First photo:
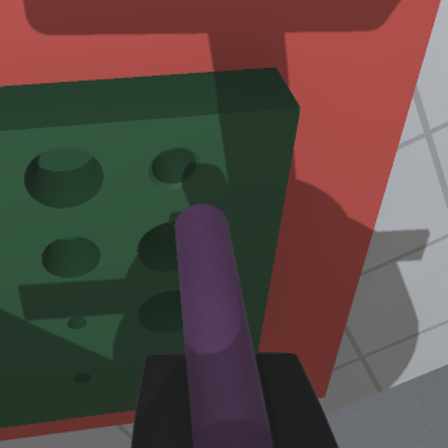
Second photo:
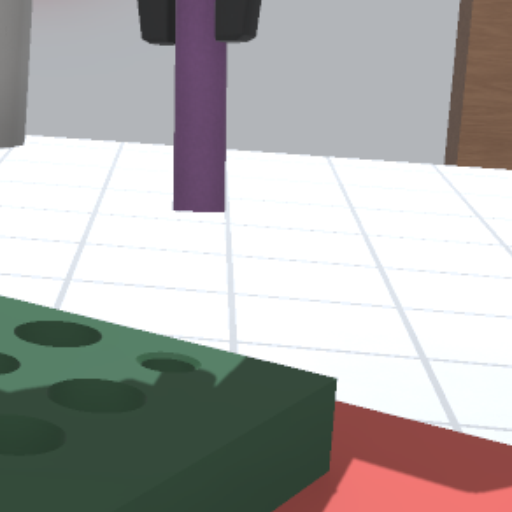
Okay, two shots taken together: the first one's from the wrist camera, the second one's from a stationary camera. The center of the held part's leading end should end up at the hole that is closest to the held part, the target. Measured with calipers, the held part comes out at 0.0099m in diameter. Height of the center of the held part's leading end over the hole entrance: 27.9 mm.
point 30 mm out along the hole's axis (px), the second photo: (179, 206)
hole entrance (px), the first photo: (175, 169)
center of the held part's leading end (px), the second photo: (199, 210)

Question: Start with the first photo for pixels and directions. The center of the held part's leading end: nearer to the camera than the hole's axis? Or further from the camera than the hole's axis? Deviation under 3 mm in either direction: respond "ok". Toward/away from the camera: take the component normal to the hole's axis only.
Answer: nearer

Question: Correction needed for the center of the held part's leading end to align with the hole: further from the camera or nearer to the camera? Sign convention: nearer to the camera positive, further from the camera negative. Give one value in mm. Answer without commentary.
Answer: -8.4
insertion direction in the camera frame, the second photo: [-0.05, 0.99, 0.15]

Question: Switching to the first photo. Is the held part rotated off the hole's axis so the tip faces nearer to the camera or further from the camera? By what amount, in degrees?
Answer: further, 9°

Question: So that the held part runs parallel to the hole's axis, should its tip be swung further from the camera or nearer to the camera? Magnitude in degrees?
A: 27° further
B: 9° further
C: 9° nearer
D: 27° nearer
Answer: C
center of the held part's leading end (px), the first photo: (201, 225)
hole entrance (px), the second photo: (168, 362)
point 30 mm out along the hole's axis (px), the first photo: (203, 266)
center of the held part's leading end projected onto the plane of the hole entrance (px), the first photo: (174, 138)
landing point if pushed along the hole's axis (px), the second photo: (188, 351)
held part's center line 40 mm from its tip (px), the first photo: (227, 407)
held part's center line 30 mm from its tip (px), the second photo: (200, 53)

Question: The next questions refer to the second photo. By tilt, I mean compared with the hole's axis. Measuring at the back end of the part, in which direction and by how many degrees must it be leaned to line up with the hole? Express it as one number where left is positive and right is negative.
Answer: -3°

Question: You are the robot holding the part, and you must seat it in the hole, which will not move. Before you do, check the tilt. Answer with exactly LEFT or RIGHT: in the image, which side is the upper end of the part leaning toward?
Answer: LEFT

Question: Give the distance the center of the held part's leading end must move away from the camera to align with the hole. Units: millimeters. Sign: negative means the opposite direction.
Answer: -7.8

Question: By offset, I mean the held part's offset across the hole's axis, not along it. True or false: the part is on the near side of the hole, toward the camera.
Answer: False
